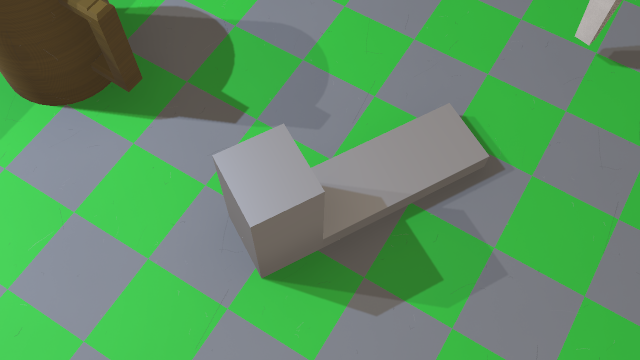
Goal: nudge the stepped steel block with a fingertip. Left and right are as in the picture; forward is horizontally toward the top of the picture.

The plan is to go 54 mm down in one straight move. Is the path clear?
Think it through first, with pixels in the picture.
Path of the gripper's tip: [585, 37] to [555, 88]
Height above the table: 19 mm to -36 mm
After 19 mm, a finger hits the table at [580, 61].
Answer: No
